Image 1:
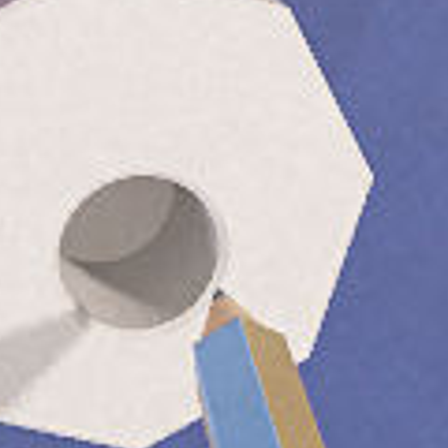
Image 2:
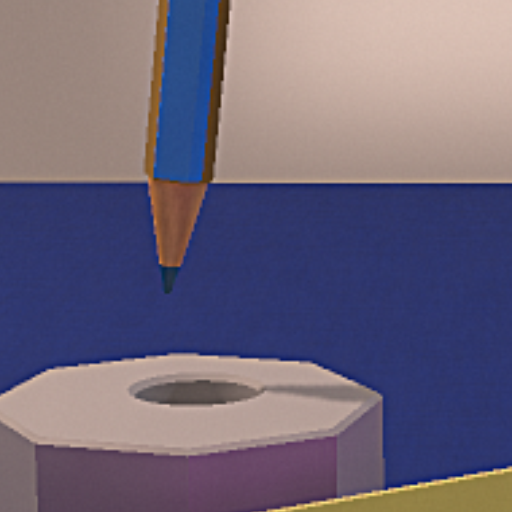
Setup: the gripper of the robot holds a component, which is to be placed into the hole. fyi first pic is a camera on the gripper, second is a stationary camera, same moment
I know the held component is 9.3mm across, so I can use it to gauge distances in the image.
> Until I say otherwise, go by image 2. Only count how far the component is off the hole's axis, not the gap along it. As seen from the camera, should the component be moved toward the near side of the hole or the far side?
near
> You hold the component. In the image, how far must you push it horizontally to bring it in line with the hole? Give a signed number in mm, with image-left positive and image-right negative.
-4 mm
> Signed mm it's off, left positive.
4 mm
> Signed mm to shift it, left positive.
-4 mm
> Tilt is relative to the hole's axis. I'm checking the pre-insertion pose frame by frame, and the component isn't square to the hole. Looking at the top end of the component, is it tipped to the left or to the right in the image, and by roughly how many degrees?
To the right, about 6°
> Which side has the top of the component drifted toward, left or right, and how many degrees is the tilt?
Right, 6°
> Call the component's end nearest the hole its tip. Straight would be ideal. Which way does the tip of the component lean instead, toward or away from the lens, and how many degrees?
Away from the lens, 3°
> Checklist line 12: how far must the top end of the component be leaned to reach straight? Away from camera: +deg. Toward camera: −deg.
3°
